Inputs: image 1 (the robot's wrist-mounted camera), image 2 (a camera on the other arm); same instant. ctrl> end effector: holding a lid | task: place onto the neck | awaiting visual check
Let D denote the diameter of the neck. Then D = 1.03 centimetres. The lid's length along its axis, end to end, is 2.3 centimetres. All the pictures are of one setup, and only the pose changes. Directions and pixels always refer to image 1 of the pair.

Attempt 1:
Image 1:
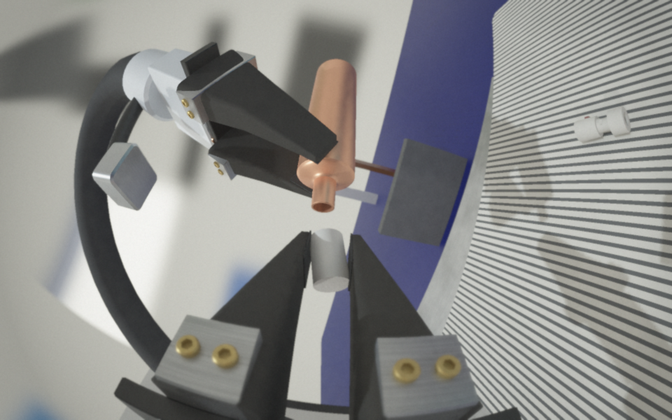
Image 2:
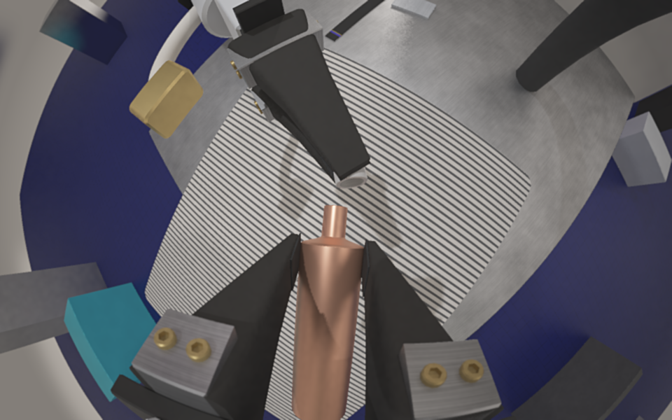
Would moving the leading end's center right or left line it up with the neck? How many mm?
2.6 mm left
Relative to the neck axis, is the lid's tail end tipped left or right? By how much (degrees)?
9° right
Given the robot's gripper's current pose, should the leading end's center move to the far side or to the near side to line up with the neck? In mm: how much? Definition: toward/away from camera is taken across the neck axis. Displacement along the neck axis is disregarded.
6.0 mm to the near side
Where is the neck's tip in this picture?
[322, 207]
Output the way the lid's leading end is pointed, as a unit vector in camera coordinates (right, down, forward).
[-0.13, -0.74, 0.66]

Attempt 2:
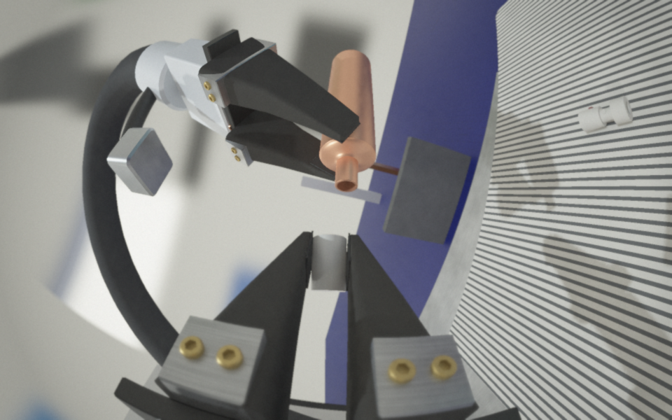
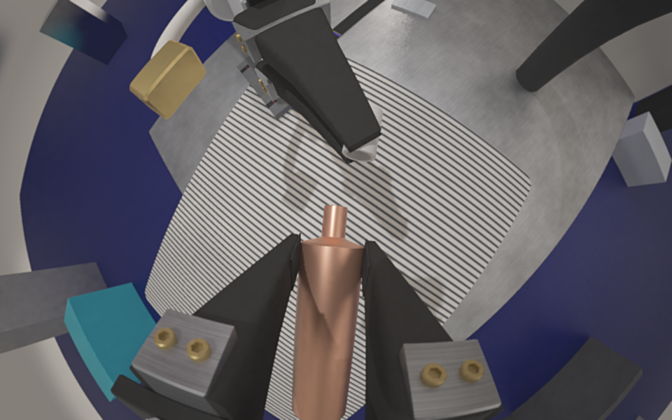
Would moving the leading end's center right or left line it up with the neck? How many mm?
5.8 mm right
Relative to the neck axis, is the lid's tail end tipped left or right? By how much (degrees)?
2° right
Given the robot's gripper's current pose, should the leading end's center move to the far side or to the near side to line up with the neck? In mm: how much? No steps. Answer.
7.8 mm to the near side
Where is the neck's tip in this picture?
[346, 186]
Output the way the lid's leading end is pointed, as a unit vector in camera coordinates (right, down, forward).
[0.02, -0.93, 0.37]

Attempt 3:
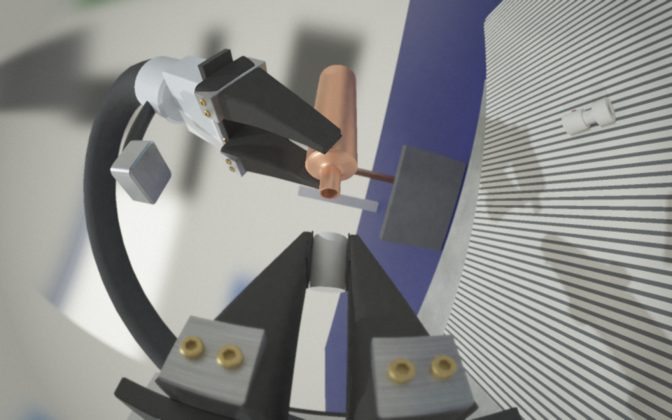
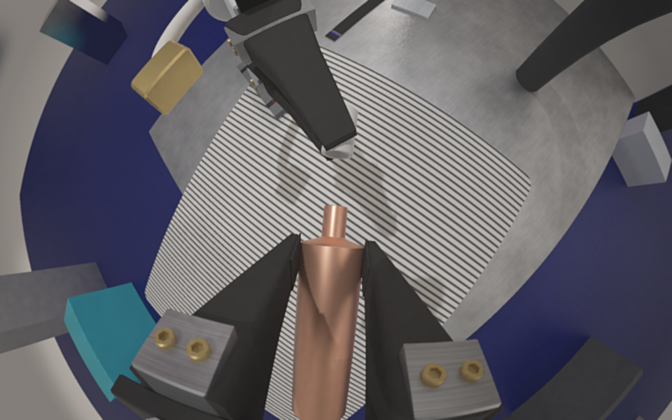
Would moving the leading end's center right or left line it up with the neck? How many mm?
1.7 mm left
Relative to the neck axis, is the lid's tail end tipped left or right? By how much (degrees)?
1° left
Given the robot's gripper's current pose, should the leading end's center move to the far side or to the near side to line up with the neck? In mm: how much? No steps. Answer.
1.8 mm to the far side
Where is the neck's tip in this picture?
[329, 193]
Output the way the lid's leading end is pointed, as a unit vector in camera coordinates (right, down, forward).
[0.05, -0.88, 0.47]

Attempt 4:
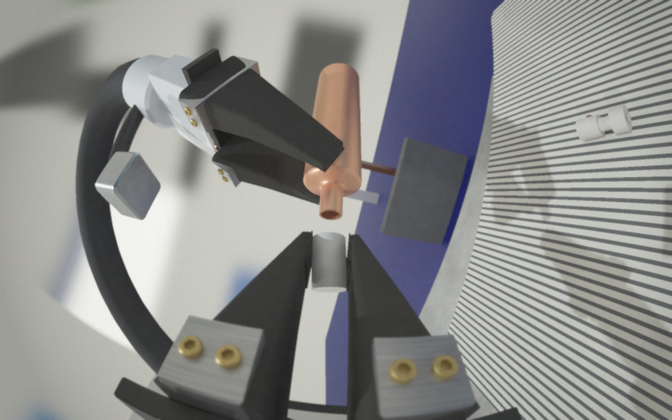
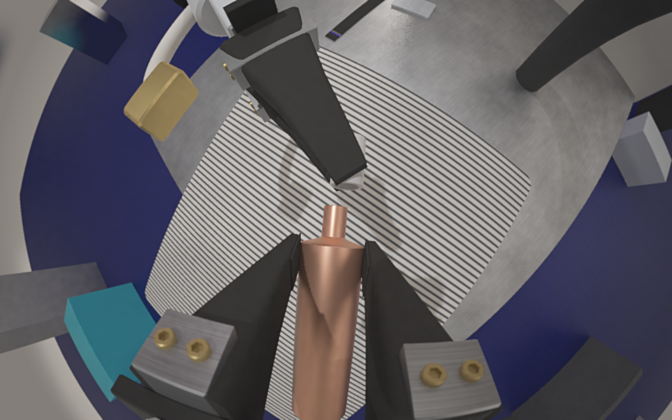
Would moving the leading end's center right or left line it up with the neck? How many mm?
0.2 mm right
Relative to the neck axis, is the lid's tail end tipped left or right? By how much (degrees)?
3° right
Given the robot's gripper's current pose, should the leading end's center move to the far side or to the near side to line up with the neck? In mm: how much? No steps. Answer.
3.8 mm to the near side
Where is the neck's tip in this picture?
[330, 215]
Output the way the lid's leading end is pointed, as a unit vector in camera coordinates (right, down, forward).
[-0.03, -0.88, 0.47]
